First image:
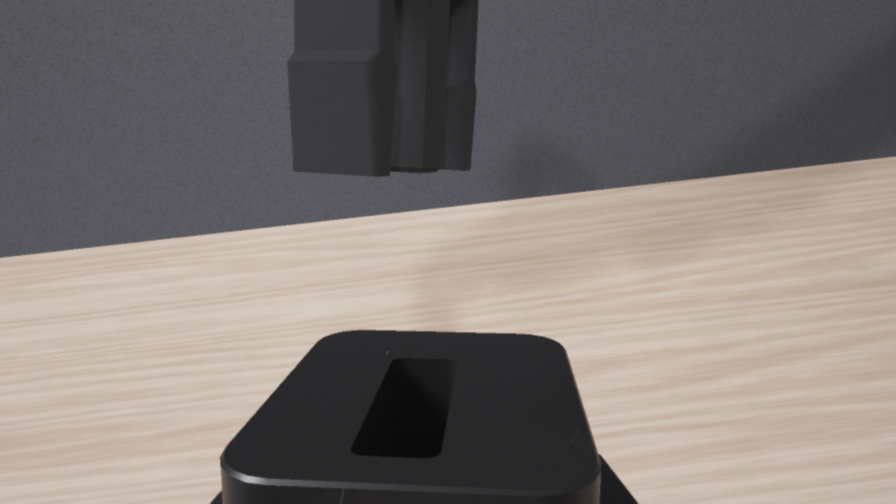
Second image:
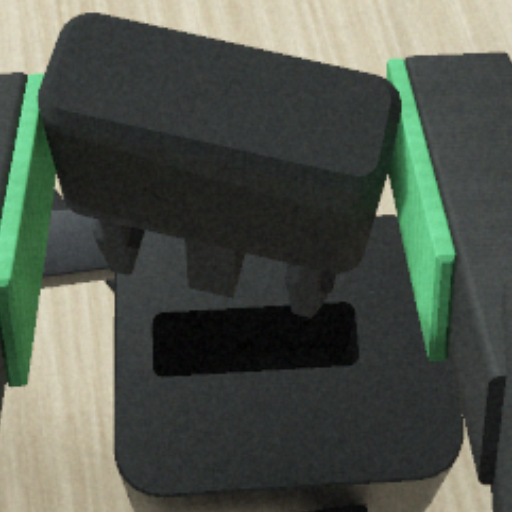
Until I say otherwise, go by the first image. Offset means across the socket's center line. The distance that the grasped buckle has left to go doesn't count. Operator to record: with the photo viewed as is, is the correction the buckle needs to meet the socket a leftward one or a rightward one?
Rightward

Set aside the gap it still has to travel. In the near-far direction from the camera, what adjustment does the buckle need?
Move it farther from the camera.

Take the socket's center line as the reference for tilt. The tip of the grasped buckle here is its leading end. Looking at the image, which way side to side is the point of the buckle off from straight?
Left

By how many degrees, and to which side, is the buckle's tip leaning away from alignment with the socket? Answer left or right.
2 degrees, left

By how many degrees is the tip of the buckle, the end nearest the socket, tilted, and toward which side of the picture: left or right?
2° to the left
